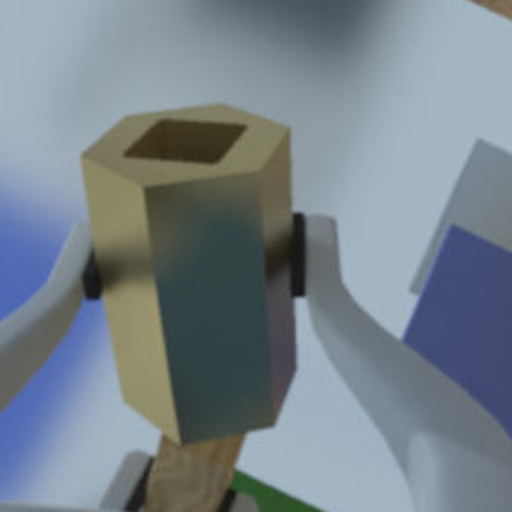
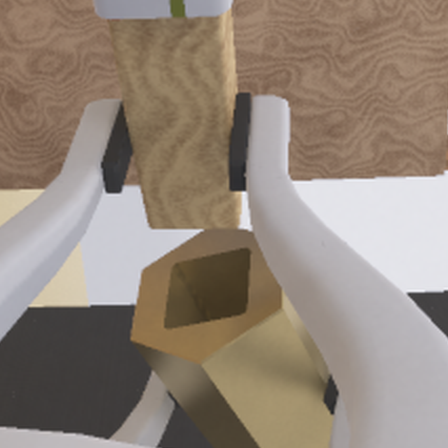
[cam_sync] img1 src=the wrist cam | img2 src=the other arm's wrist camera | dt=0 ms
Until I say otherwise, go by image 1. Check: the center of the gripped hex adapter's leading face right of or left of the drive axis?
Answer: Left
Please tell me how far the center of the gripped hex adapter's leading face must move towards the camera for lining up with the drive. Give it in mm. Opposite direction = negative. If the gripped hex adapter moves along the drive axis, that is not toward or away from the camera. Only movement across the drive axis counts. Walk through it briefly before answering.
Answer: Image 1: leading end at (211, 386), drive at (205, 432)
Image 2: leading end at (207, 287), drive at (196, 193)
Let g be the gap along the axis, d the offset away from image 1's camera, and s the offset to the right in image 1
s ≈ -1.3 mm
In image 1 it looks 6.9 mm out along the axis: 0.74 g + 0.67 d = 6.9
In image 2 it looks 13.9 mm out along the axis: 0.67 g - 0.71 d - 0.23 s = 13.9
Solving: g = 14.4 mm, d = -5.6 mm
Answer: -5.6
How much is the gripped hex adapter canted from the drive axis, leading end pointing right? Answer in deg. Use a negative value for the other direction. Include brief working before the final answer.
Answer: Leading end at (211, 386)
30 mm back along its center line: (192, 213)
If it were straight, that would be at (263, 220)
The difference has a component of 69.4 px left
At about 7.42 px/mm, that's 69.4 / 7.42 = 9.4 mm
Its tail end leans asin(9.4 / 30) = 18° that way, so its leading end points right
Answer: +18
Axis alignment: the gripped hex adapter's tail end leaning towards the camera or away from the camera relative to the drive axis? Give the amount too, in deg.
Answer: Towards, 3°
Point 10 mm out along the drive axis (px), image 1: (219, 388)
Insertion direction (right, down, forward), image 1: [-0.34, 0.84, 0.43]
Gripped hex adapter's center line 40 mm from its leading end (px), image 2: (296, 427)
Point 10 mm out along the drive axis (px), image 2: (203, 238)
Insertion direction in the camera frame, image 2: [0.04, -0.68, -0.73]
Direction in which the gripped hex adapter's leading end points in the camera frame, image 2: [-0.26, -0.71, -0.65]
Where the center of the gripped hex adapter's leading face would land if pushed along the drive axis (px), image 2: (197, 225)
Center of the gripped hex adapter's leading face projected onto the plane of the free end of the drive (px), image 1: (192, 451)
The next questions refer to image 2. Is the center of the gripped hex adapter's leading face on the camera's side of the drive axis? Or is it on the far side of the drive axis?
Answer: Camera's side
